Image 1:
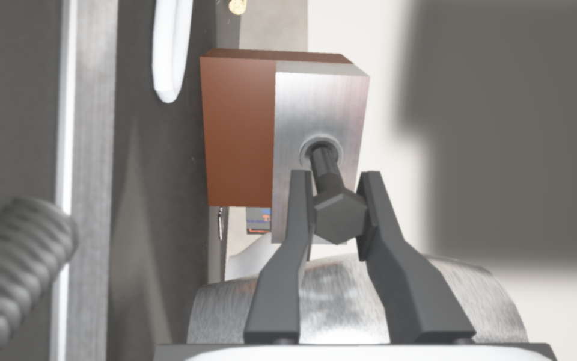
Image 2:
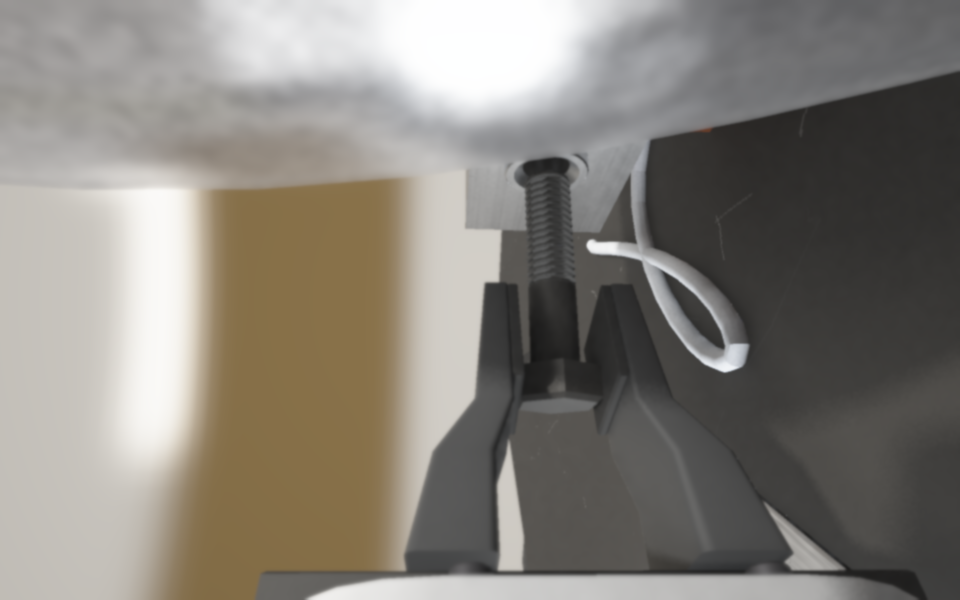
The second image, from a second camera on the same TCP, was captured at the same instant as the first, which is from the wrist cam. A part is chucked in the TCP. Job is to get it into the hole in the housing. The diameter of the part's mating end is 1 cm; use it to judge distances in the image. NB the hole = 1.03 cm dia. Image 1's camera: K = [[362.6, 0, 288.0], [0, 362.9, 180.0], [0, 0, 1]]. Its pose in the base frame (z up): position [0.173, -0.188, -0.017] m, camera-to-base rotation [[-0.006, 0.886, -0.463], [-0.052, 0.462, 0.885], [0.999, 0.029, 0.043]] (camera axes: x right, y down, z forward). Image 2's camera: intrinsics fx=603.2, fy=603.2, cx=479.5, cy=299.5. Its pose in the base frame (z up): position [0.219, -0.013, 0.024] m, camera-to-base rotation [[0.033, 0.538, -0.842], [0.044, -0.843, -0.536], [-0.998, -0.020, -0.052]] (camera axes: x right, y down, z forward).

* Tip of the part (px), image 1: [321, 158]
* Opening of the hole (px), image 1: [321, 157]
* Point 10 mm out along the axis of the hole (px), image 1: [324, 166]
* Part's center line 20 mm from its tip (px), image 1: [327, 179]
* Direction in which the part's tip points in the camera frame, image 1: [-0.03, -0.43, 0.90]
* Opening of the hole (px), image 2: [546, 174]
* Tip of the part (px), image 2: [547, 182]
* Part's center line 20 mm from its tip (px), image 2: [550, 266]
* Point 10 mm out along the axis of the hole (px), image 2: [548, 215]
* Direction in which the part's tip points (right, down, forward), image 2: [0.00, -0.94, 0.35]
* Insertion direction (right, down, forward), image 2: [0.00, -0.94, 0.35]
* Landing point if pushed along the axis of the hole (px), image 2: [546, 175]
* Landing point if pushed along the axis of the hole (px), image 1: [321, 156]
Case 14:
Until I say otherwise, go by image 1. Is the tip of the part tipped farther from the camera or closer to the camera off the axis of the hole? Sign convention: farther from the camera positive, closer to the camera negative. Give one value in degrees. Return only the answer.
0
